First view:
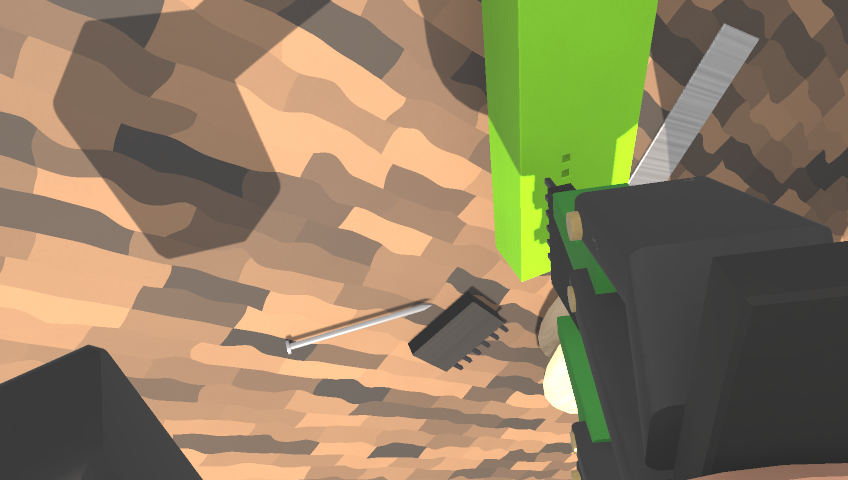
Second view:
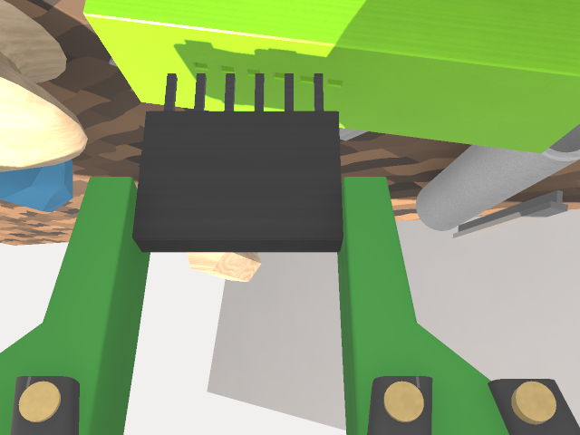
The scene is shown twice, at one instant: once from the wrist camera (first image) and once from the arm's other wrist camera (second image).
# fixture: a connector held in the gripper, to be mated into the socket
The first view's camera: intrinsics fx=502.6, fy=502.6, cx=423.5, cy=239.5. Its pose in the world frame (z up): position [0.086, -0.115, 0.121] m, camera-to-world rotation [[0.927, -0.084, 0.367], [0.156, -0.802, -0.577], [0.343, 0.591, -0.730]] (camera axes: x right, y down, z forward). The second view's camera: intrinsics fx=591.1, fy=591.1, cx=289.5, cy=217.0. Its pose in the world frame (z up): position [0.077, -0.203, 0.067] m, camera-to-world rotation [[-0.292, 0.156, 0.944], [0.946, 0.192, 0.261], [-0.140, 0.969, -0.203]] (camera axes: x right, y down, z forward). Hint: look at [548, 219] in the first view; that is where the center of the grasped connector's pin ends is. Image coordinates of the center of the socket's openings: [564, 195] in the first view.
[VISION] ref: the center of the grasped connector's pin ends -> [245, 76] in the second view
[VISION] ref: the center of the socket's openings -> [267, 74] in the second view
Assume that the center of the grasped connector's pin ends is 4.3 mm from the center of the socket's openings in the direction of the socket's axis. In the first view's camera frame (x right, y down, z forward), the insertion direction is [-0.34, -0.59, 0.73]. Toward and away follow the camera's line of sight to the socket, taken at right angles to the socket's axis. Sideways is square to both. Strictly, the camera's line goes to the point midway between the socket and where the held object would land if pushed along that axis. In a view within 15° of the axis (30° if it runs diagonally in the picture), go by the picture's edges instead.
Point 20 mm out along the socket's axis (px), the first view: [606, 235]
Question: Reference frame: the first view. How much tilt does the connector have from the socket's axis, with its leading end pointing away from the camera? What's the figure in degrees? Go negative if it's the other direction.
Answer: +12.9
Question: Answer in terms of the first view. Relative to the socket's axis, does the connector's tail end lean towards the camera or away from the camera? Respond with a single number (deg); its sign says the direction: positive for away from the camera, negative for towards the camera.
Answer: -12.9
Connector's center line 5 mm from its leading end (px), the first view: [554, 228]
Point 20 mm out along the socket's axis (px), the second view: [251, 176]
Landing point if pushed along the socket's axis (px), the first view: [540, 211]
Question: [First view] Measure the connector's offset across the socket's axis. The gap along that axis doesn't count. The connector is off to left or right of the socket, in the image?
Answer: Left
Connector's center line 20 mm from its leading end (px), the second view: [241, 178]
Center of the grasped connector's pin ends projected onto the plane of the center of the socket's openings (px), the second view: [249, 53]
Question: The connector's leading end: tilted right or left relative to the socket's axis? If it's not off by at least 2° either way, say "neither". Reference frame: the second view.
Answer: Left
